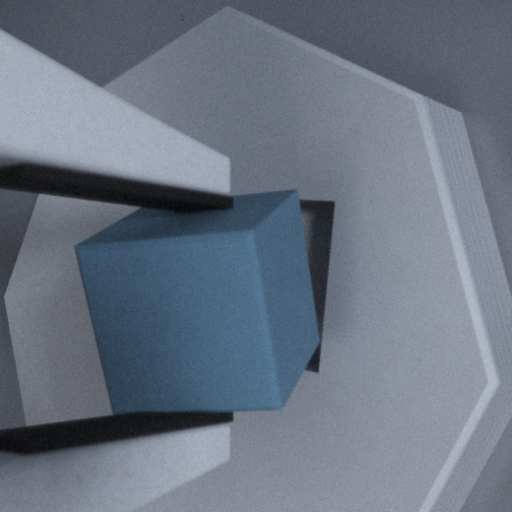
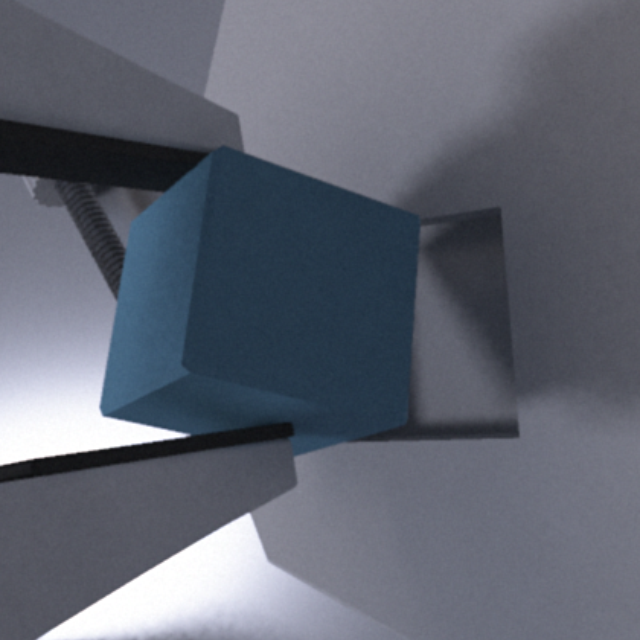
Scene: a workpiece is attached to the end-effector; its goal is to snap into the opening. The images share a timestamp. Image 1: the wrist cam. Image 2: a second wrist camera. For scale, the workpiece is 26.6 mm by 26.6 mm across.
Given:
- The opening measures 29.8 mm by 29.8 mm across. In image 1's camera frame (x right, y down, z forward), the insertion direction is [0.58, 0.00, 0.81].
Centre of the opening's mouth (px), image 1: (259, 279)
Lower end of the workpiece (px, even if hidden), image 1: (235, 271)
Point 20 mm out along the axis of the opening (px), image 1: (183, 276)
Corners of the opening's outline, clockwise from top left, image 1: (206, 194), (335, 201), (318, 373), (192, 348)
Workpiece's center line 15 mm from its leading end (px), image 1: (207, 299)
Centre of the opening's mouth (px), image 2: (411, 330)
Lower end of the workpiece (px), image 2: (358, 343)
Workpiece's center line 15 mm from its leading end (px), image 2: (255, 314)
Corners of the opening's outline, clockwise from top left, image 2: (316, 235), (500, 206), (519, 438), (331, 442)
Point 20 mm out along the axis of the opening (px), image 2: (323, 333)
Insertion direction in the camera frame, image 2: [0.56, 0.00, 0.83]
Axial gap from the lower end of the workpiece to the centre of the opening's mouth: 9.6 mm
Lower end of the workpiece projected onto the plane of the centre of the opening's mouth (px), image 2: (398, 341)
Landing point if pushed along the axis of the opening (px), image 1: (269, 273)

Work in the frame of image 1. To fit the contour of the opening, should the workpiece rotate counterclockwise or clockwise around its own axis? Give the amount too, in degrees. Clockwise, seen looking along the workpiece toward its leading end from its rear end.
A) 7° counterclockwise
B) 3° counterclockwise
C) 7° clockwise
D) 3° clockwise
C

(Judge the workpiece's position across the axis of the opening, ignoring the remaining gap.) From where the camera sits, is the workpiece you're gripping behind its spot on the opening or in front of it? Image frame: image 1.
In front

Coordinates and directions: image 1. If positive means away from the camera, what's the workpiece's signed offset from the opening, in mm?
-2.2 mm

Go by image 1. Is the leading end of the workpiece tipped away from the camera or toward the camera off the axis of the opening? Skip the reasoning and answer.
Away

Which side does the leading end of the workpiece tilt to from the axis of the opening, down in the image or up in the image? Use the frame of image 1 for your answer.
Up

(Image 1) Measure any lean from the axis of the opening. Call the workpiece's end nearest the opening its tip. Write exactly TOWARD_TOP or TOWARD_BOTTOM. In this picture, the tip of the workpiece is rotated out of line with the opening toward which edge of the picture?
TOWARD_TOP

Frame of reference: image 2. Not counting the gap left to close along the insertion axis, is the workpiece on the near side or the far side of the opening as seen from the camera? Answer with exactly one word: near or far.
far

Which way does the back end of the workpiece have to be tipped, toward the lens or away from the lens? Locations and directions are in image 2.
Toward the lens

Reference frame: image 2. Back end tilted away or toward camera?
away
